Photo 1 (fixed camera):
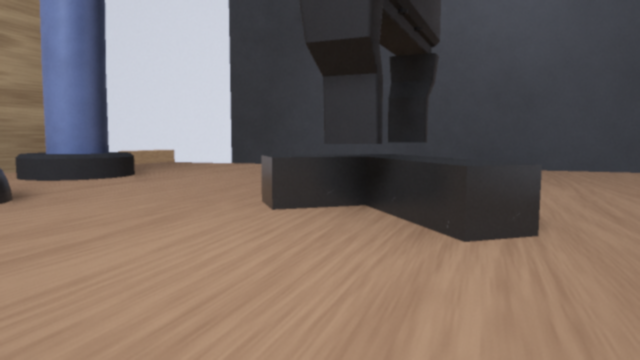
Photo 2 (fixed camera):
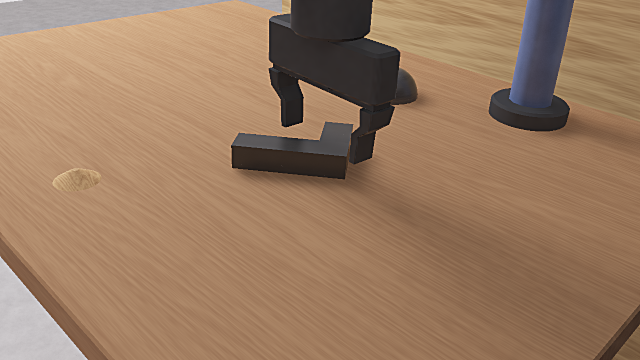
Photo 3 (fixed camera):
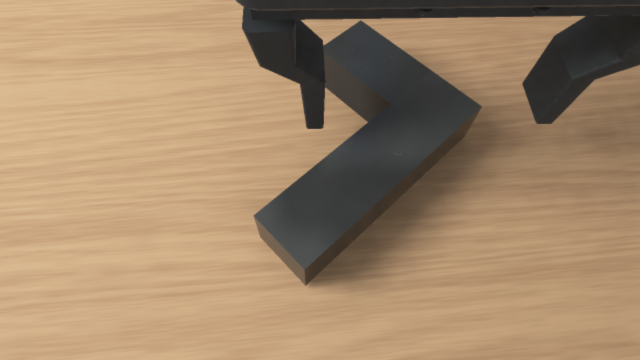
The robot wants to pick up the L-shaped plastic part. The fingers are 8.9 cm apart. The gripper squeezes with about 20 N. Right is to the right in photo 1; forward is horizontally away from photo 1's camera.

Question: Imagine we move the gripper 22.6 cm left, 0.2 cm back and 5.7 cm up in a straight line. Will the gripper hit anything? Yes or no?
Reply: No
